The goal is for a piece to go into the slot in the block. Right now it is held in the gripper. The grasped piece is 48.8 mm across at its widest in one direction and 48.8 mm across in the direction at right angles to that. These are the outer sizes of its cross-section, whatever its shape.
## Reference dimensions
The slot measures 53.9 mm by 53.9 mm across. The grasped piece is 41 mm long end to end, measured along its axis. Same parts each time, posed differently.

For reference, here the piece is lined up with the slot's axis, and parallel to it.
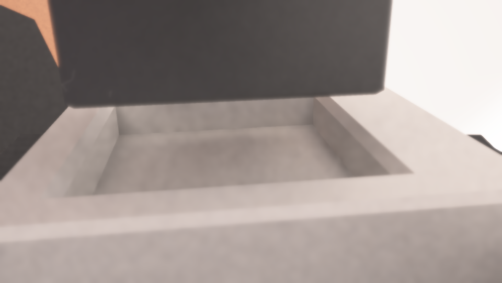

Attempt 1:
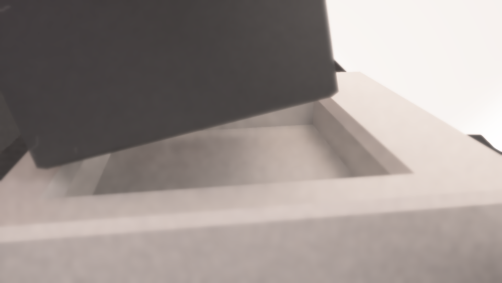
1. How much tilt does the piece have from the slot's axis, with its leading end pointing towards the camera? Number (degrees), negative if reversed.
-2
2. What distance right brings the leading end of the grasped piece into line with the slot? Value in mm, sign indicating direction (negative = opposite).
6.7
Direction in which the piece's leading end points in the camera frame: [0.21, 0.89, 0.40]
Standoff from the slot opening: 7.4 mm

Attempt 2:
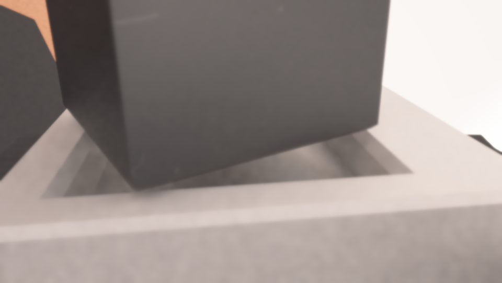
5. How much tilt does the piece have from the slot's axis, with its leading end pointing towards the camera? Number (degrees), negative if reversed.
-1
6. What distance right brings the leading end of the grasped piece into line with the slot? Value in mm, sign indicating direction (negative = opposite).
3.0
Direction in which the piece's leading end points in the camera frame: [0.01, 0.93, 0.37]
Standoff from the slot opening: 1.9 mm

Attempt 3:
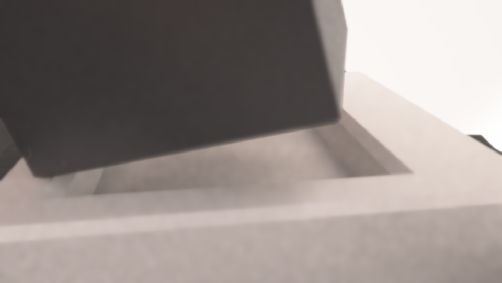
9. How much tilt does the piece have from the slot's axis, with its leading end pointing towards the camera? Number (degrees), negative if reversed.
-1
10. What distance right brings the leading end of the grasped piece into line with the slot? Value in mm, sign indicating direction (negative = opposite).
0.8
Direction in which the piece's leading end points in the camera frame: [0.29, 0.88, 0.38]
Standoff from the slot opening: 8.7 mm

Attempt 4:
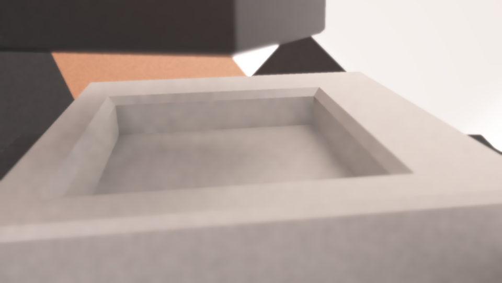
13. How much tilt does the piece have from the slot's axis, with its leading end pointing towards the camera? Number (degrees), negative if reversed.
4
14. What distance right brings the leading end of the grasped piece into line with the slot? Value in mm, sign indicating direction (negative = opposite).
9.0
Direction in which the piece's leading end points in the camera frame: [0.02, 0.96, 0.29]
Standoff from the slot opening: 18.0 mm

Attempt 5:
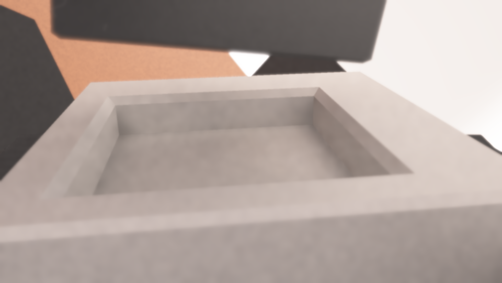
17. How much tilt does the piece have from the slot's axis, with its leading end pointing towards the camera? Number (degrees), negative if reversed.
-3
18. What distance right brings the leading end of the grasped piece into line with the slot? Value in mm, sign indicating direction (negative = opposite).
4.2
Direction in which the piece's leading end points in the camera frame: [-0.15, 0.91, 0.39]
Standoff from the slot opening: 21.3 mm
